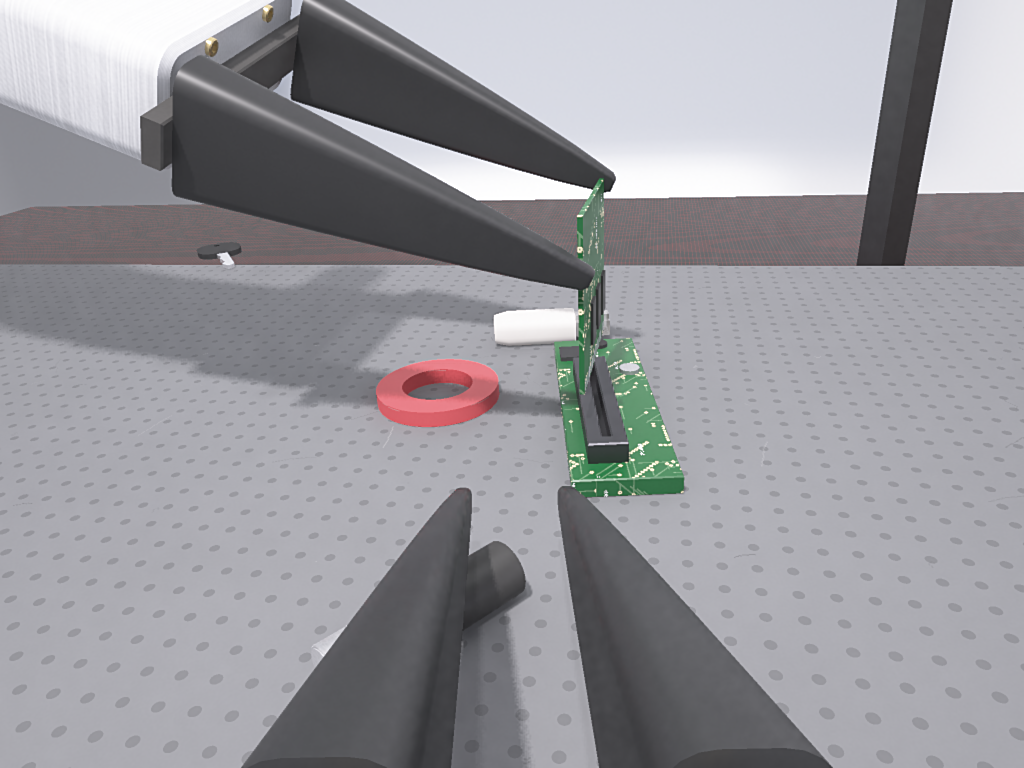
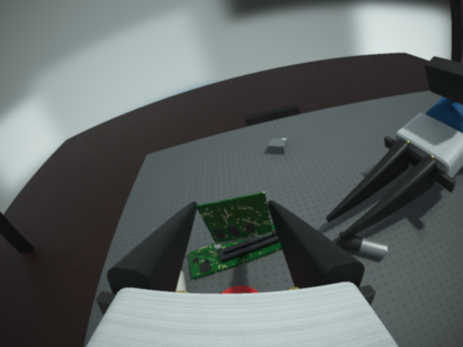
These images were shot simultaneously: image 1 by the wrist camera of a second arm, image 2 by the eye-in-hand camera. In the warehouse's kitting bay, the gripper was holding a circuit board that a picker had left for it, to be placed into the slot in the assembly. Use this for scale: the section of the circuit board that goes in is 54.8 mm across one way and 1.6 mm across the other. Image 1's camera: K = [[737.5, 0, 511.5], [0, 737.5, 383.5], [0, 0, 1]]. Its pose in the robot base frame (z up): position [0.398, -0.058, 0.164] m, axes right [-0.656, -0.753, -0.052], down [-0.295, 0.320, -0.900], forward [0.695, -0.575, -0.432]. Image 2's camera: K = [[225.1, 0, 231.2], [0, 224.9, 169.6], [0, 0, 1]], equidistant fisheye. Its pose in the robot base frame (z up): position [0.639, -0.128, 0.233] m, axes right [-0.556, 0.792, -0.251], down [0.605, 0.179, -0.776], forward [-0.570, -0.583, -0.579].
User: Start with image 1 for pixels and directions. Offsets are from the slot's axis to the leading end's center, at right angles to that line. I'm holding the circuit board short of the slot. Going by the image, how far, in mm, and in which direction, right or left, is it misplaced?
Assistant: 1.6 mm, left
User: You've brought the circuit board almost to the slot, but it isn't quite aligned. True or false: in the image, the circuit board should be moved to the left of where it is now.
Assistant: False
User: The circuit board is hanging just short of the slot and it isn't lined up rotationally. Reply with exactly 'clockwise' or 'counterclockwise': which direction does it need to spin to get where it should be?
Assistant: counterclockwise
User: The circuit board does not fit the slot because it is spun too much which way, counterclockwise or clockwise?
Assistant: clockwise
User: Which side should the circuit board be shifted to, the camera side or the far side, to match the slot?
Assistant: The camera side, 4.0 mm.
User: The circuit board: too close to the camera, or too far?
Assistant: Too far
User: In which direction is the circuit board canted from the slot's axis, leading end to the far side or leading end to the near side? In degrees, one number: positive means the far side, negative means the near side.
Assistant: 0
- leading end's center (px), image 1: (592, 358)
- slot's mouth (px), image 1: (597, 394)
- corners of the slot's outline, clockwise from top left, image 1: (586, 361), (593, 361), (611, 435), (602, 435)
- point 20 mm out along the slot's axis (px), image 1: (597, 340)
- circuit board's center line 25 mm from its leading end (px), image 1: (592, 288)
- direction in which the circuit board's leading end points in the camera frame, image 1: [0.05, 0.90, 0.43]
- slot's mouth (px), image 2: (250, 243)
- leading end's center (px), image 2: (244, 239)
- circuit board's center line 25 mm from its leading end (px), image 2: (238, 223)
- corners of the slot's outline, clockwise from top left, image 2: (223, 252), (276, 232), (277, 234), (224, 254)
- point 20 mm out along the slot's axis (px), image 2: (246, 232)
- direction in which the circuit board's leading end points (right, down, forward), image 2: [0.25, 0.78, 0.58]
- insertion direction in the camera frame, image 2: [0.25, 0.78, 0.58]
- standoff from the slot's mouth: 11.6 mm
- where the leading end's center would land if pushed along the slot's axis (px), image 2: (247, 246)
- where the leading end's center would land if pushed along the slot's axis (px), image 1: (592, 389)
